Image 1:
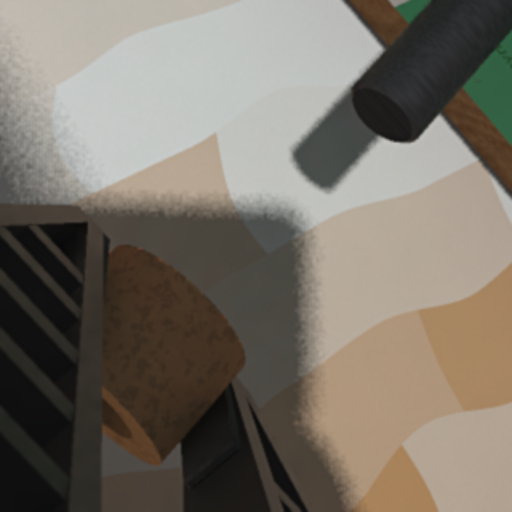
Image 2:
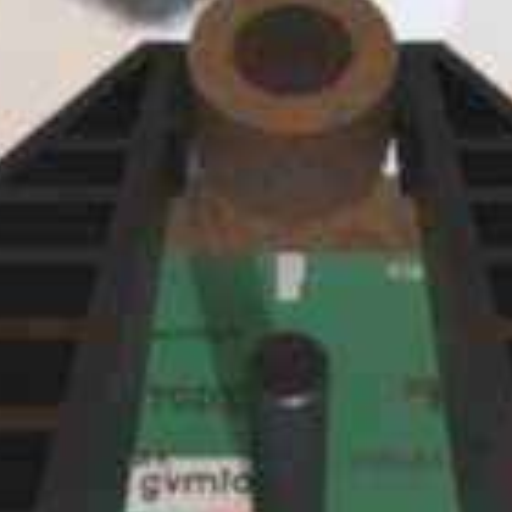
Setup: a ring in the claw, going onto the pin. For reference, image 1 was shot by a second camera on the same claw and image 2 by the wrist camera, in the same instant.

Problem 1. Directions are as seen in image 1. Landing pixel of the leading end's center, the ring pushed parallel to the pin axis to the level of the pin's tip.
[344, 123]
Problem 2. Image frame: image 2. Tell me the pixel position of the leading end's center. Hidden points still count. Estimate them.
[292, 143]
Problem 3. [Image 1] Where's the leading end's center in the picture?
[179, 306]
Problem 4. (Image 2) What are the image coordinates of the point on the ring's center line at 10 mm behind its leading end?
[292, 76]
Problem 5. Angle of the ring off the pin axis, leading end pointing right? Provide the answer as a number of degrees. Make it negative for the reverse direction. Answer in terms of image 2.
0
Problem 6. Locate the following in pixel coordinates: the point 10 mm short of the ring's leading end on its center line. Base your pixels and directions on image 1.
[116, 375]
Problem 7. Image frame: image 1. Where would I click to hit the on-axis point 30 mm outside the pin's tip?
[208, 309]
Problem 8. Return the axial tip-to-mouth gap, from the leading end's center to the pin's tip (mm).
29.8 mm
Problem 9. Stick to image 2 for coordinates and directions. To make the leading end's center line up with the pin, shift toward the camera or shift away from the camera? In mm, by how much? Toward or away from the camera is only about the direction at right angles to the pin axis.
toward, 7.2 mm
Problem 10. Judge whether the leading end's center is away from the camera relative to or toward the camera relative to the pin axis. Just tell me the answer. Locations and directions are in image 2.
away
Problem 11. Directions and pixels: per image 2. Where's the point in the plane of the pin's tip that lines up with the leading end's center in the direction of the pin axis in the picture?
[292, 306]
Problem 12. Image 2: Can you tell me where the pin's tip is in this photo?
[288, 364]
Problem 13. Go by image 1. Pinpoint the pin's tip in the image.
[381, 115]
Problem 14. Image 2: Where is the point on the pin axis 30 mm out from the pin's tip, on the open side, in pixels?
[287, 205]
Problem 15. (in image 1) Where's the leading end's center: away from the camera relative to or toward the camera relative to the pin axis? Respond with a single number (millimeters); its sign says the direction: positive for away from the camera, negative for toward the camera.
6.8
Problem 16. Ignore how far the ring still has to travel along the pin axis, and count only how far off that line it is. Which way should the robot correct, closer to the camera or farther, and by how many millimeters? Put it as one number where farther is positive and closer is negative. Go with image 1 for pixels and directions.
-6.8 mm
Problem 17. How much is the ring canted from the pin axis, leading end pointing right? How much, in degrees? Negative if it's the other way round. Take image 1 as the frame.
0
